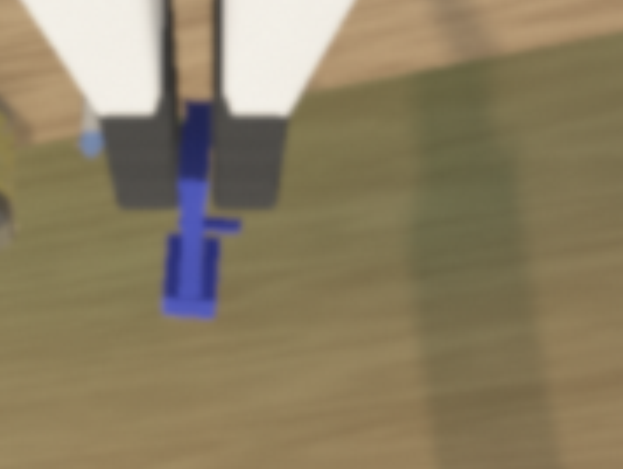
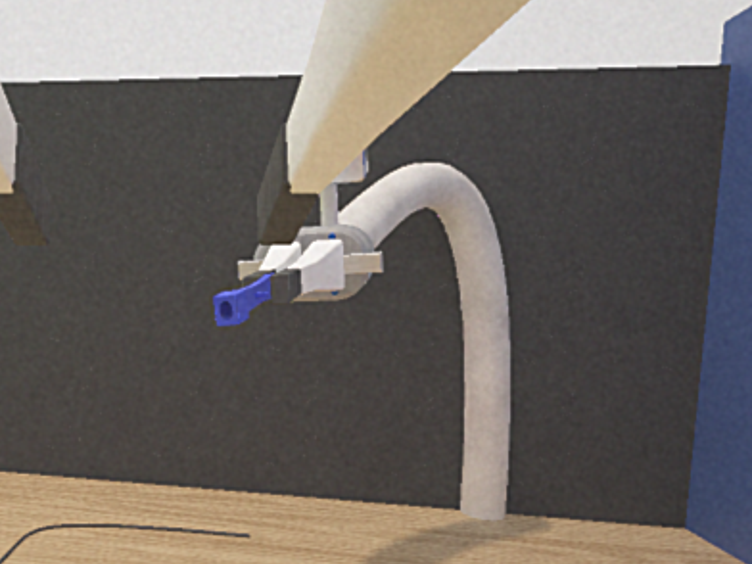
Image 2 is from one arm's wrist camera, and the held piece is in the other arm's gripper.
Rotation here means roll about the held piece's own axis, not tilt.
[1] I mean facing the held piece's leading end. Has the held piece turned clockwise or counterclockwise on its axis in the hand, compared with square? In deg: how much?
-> Counterclockwise, 4°
